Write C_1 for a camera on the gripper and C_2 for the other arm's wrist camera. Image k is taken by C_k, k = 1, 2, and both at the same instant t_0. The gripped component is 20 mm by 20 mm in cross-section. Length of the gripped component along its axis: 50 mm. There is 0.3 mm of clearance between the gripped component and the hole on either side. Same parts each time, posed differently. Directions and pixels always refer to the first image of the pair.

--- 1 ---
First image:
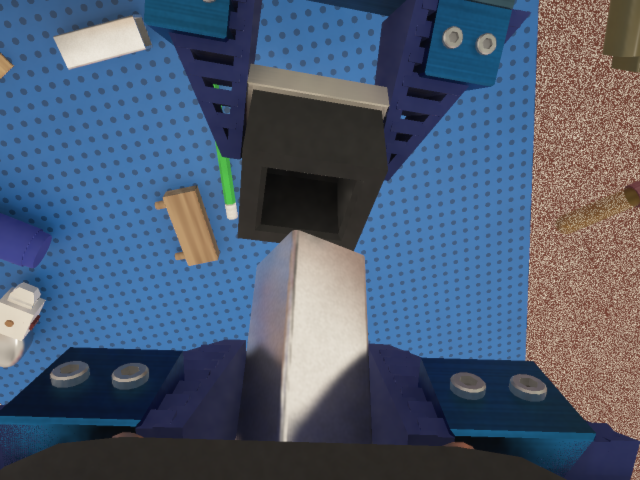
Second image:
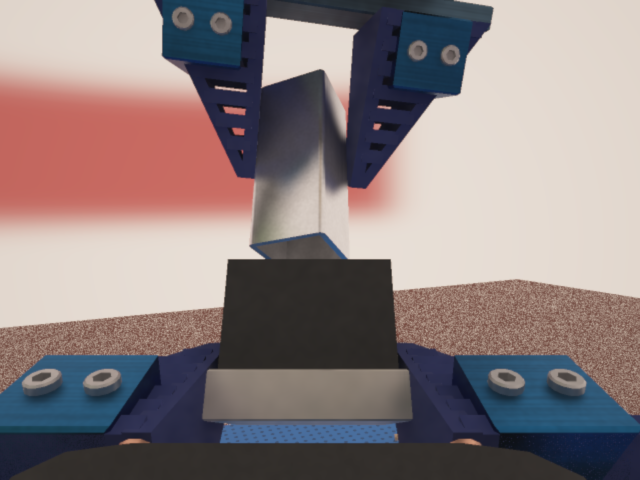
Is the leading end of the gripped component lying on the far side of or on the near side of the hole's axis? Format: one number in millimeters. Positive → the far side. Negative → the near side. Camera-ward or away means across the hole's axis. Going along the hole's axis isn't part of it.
8
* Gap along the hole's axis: 11 mm

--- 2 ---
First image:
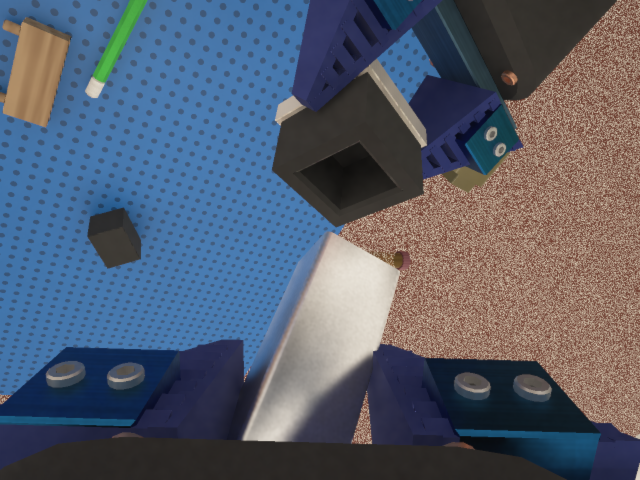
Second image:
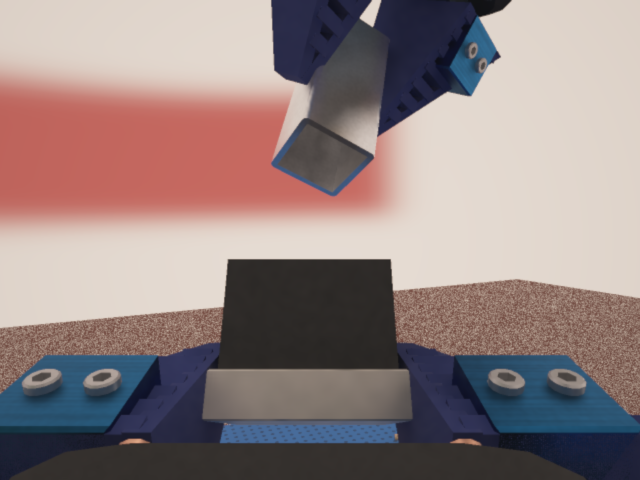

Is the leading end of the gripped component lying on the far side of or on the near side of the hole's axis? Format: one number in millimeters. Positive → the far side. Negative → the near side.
-3
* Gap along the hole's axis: 31 mm

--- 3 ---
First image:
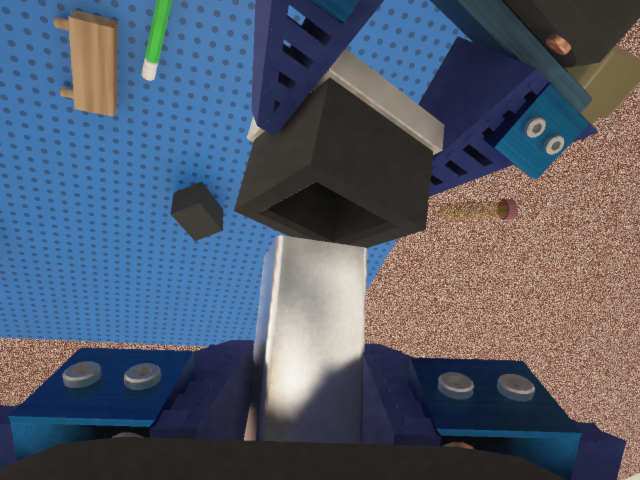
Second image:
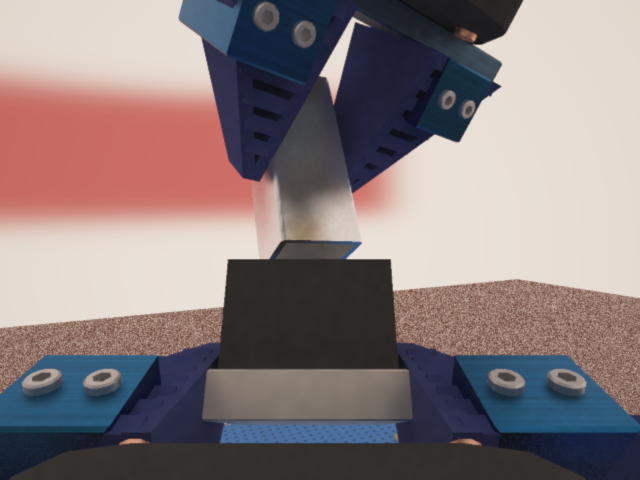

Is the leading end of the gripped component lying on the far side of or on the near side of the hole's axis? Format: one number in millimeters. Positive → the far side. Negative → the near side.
3
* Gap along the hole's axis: 8 mm

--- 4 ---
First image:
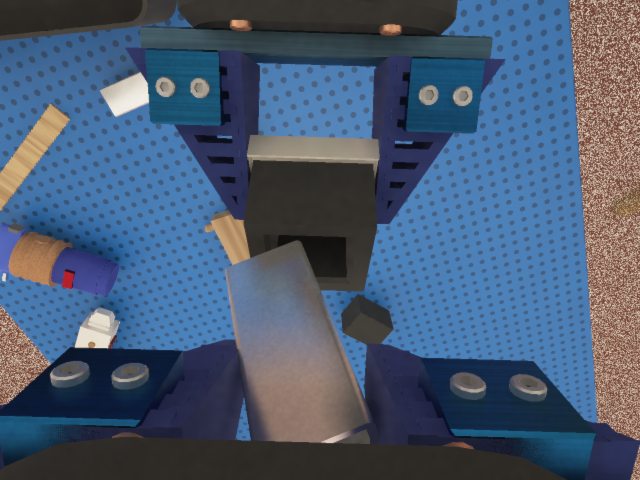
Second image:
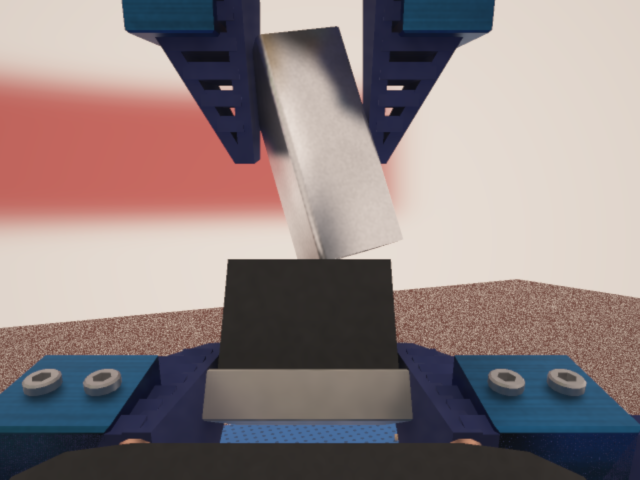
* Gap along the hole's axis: 7 mm
